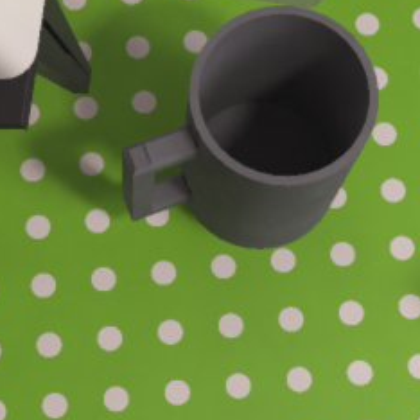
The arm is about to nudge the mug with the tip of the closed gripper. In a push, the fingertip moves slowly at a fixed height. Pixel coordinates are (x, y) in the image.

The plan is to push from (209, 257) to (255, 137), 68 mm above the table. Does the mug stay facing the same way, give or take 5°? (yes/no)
yes
